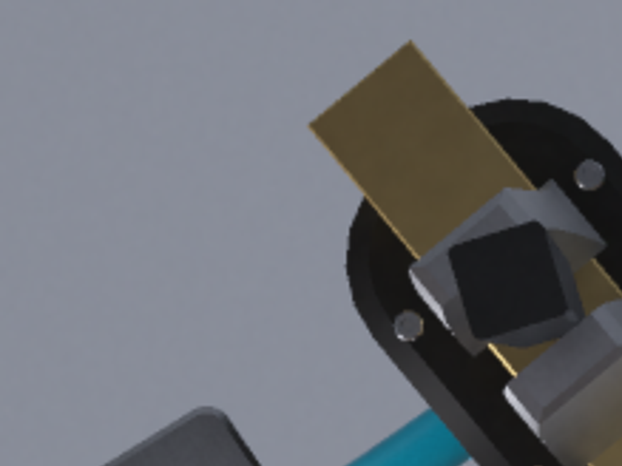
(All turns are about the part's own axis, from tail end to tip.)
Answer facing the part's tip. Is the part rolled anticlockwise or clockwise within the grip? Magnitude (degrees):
23 degrees clockwise
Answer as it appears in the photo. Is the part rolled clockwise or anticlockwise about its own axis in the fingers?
clockwise
